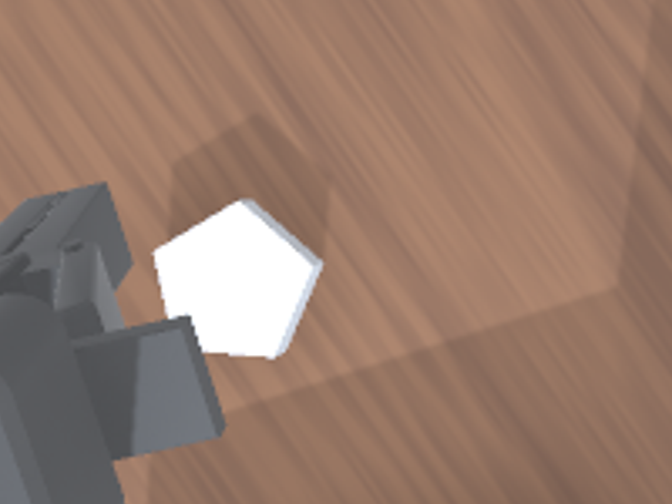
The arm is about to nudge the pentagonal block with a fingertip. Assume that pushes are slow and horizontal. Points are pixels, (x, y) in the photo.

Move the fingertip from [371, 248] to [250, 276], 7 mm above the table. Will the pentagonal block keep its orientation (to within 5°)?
Yes
